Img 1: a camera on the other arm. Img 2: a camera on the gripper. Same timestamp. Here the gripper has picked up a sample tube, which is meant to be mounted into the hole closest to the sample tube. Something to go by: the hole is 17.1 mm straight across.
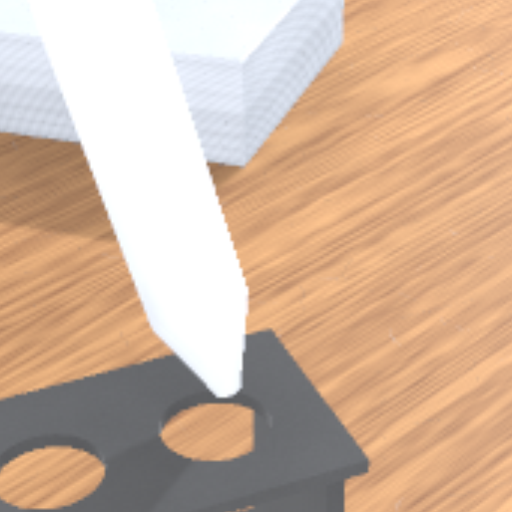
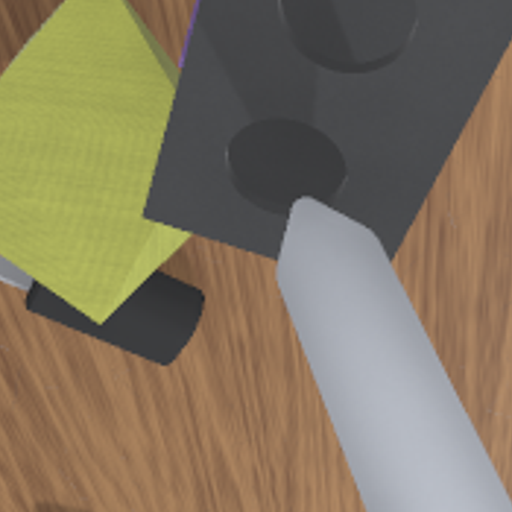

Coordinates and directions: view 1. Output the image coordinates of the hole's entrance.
(215, 424)

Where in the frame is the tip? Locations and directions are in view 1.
(228, 391)

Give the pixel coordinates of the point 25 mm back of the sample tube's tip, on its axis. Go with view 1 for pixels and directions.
(172, 233)

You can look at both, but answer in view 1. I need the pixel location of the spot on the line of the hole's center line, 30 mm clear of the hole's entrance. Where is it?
(204, 241)

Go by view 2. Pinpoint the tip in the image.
(304, 208)

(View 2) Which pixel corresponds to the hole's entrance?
(286, 169)

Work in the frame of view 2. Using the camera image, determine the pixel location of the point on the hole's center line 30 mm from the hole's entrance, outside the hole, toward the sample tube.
(260, 323)

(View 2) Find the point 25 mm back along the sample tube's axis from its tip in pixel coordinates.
(354, 320)

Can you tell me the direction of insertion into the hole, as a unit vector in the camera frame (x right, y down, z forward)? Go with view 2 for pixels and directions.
[0.00, -0.79, 0.61]

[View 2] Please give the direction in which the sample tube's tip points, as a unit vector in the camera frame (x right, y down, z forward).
[-0.36, -0.71, 0.60]

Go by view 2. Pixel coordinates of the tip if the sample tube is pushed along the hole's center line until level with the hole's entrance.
(305, 198)

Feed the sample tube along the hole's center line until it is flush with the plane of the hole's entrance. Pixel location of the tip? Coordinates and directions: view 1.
(229, 402)

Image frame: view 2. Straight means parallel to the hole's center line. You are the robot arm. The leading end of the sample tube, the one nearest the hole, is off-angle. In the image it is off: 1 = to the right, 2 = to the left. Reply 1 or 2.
2

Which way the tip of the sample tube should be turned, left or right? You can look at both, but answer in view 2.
It should be turned to the right.

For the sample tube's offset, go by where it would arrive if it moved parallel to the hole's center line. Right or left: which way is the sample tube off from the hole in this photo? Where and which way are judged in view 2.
It's off to the right.

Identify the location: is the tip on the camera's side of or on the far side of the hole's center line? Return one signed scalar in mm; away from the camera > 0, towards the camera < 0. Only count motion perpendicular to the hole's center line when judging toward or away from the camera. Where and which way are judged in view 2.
5

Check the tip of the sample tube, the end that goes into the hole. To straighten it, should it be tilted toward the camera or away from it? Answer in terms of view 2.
Toward the camera
